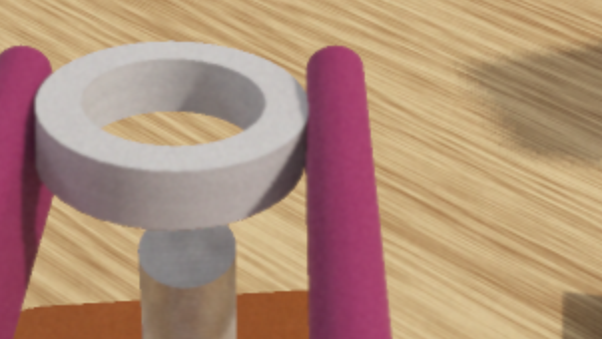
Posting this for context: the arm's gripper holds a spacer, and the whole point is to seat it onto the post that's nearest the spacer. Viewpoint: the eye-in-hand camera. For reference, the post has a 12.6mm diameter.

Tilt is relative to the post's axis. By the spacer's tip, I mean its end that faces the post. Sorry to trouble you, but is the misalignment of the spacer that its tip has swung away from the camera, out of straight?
No

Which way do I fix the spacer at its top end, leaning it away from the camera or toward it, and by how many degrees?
Toward the camera, 14°

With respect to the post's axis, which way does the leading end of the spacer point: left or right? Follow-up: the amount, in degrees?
3 deg left

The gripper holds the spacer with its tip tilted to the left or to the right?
The tip is tilted to the left.

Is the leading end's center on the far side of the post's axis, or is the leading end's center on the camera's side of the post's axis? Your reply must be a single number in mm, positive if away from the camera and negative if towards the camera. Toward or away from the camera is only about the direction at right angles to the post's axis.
1

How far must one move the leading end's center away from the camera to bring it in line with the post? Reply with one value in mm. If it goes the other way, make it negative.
-1
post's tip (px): [187, 248]
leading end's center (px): [171, 155]
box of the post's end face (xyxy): [138, 210, 236, 287]
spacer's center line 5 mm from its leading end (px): [173, 118]
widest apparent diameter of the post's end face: 99 px
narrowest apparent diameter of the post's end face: 76 px
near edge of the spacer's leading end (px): [175, 232]
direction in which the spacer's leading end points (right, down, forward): [-0.06, 0.96, 0.28]
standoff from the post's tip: 15 mm
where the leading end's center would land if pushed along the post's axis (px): [175, 242]
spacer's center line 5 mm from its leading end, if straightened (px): [170, 124]
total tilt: 14 deg
